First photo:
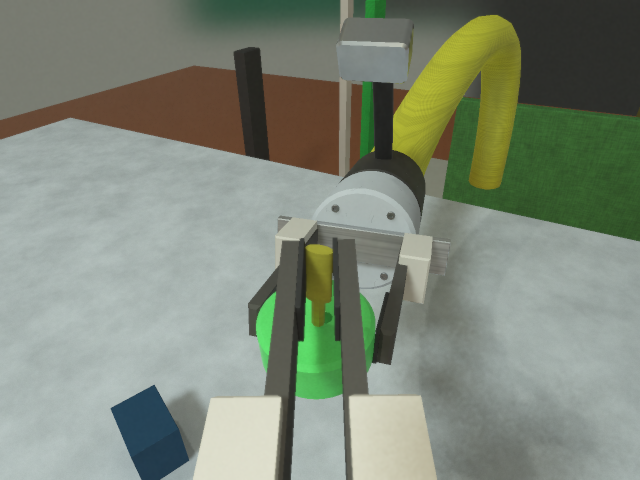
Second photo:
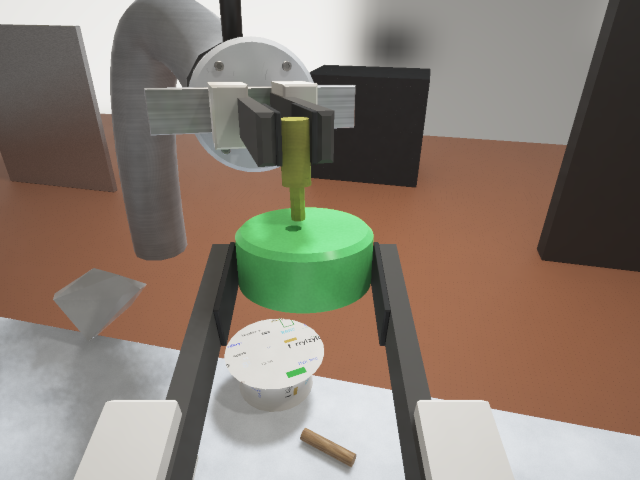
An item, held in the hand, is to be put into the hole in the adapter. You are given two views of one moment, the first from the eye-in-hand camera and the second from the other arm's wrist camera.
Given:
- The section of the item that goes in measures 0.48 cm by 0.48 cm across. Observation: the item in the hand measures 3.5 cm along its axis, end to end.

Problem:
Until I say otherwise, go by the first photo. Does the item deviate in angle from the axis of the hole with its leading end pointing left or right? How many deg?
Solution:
left, 3°
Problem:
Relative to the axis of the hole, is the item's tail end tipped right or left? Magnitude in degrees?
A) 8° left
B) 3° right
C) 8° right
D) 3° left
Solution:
B
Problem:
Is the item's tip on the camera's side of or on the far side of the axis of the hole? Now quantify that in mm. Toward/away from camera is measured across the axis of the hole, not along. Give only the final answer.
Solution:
camera's side, 3.9 mm
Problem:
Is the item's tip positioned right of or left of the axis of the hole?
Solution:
left
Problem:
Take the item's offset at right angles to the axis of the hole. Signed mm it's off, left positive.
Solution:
2.9 mm
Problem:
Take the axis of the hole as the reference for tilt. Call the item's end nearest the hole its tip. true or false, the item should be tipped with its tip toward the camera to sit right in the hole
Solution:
false
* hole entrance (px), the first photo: (325, 317)
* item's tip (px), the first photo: (318, 322)
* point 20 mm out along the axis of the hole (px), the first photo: (323, 281)
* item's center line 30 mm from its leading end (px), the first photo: (319, 260)
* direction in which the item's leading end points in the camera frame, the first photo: [-0.01, 0.83, 0.56]
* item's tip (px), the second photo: (298, 218)
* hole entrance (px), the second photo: (293, 228)
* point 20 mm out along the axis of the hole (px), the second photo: (292, 171)
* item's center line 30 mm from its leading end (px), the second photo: (294, 134)
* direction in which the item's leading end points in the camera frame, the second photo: [0.02, 0.88, 0.47]
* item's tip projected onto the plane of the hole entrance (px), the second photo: (298, 223)
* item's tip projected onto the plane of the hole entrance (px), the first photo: (318, 325)
